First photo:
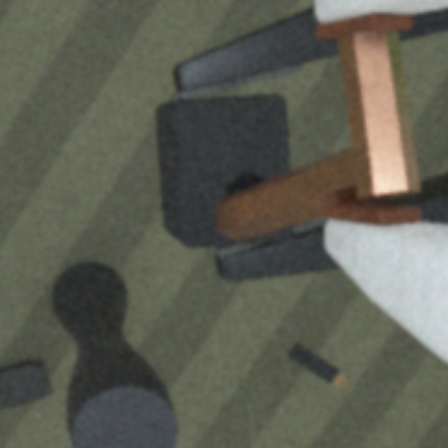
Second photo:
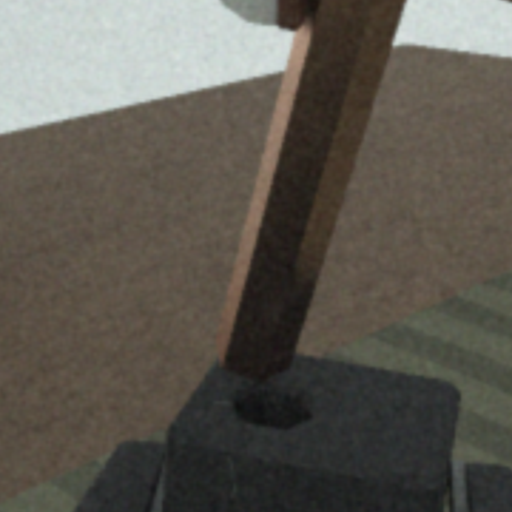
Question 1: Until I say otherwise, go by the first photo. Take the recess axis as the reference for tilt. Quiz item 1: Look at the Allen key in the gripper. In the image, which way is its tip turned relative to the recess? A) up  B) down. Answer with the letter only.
B
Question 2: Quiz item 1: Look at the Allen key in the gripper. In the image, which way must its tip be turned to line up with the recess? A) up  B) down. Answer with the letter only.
A
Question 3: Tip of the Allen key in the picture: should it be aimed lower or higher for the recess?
higher
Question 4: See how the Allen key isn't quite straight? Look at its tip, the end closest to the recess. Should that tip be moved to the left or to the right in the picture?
Right
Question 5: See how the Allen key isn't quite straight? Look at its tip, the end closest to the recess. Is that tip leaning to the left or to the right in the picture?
Left
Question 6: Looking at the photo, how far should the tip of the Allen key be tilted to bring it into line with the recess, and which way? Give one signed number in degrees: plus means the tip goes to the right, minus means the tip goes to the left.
13°
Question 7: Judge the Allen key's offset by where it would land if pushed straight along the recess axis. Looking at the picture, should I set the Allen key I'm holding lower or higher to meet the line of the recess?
higher
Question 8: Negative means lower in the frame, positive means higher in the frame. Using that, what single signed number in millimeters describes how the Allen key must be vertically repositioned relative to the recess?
+4 mm
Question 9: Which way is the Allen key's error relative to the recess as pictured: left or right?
Left
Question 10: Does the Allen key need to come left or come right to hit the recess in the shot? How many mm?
Right, 4 mm
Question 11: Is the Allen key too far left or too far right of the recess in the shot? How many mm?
Left, 4 mm
